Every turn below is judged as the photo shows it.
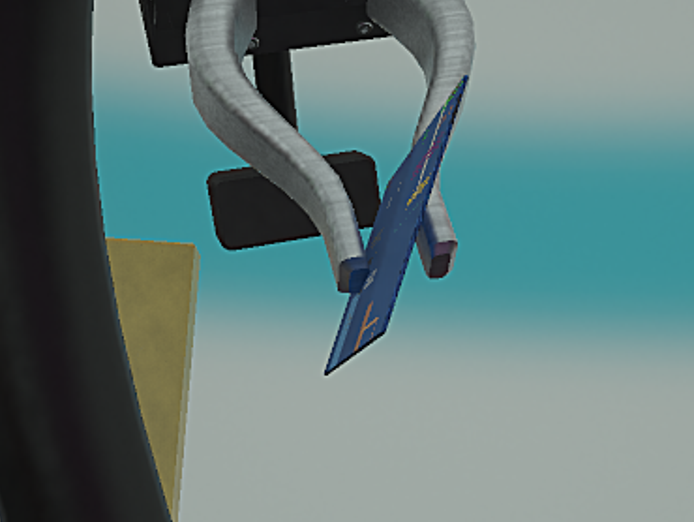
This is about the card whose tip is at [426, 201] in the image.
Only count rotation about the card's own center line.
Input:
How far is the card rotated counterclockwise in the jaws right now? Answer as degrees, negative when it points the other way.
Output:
-30
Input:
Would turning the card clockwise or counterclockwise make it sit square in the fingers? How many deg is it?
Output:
Counterclockwise, 30°
